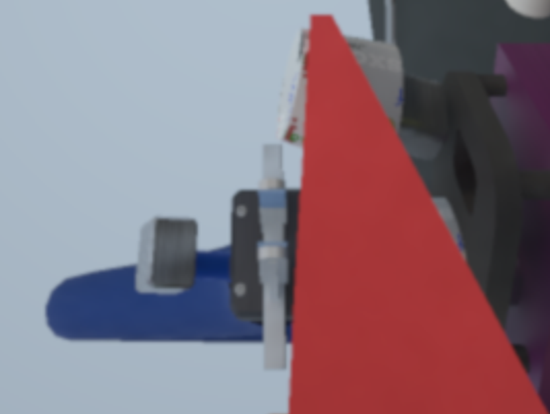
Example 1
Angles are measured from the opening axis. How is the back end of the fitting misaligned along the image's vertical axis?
Tilted up
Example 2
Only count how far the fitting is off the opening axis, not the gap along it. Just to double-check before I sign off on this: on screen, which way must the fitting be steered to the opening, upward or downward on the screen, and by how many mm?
Downward, 10 mm
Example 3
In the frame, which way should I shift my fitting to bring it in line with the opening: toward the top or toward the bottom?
bottom
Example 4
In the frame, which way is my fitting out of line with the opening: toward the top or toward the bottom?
top
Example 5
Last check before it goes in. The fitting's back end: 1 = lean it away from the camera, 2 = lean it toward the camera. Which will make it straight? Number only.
1
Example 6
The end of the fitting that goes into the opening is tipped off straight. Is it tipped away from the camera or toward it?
away
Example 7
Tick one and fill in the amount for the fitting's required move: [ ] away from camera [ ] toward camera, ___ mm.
Toward camera, 6 mm
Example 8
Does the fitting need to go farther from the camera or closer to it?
Closer to the camera, by 6 mm.
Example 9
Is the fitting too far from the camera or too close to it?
Too far from the camera, by 6 mm.
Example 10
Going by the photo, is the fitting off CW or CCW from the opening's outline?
It's off 21° CW.
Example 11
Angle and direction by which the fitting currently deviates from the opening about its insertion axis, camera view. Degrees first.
21° clockwise
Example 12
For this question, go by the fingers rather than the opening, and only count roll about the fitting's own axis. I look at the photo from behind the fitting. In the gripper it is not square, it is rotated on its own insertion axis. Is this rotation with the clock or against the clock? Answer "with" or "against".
with
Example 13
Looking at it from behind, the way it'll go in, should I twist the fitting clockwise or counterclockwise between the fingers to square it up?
counterclockwise
